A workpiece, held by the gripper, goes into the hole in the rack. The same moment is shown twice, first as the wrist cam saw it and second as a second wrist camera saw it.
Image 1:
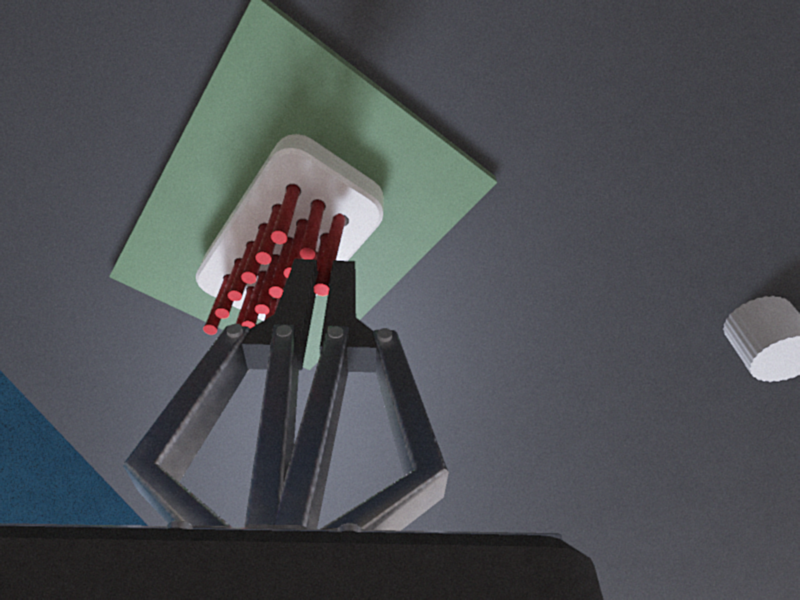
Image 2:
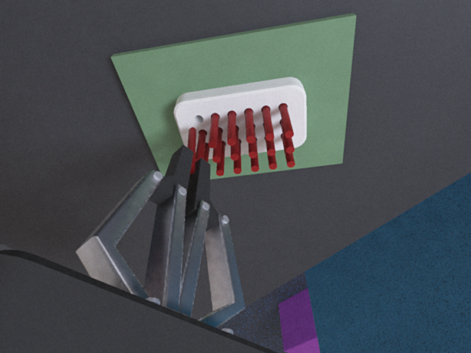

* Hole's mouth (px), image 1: (341, 220)
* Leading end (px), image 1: (340, 215)
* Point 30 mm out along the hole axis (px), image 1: (335, 261)
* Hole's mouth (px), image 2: (198, 119)
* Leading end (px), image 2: (192, 128)
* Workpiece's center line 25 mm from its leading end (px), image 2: (191, 149)
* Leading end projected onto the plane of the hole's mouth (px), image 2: (193, 124)
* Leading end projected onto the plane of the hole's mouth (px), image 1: (341, 208)
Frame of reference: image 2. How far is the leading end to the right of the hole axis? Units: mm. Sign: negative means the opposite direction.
-3.2
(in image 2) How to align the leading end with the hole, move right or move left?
Right
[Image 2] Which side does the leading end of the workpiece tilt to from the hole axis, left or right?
Left
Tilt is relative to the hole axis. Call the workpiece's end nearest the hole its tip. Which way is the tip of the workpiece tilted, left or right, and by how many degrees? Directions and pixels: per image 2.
Left, 4 degrees
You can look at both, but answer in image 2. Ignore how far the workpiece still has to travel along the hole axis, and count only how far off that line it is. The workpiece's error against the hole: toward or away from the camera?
Away
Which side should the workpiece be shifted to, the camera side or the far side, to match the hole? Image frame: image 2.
The camera side, 5.3 mm.
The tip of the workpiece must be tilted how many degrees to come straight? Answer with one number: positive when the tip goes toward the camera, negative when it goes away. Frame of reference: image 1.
-3°
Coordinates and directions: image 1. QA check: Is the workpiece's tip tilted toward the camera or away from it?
The tip is tilted 3° toward the camera.
